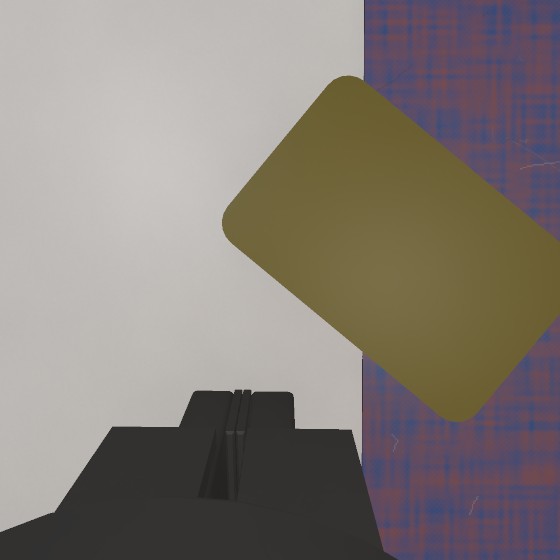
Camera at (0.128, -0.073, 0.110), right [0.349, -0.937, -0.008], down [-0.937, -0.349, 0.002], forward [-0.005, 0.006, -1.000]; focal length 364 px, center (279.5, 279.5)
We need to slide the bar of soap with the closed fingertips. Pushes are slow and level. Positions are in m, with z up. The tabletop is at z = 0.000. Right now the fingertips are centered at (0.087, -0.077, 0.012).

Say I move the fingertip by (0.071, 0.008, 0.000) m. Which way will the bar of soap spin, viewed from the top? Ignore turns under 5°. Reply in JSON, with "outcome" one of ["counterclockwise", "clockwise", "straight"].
{"outcome": "clockwise"}

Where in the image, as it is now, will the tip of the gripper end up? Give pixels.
(308, 167)

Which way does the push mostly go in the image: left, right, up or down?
up

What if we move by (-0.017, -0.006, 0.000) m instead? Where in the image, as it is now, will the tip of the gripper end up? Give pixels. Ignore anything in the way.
(241, 495)
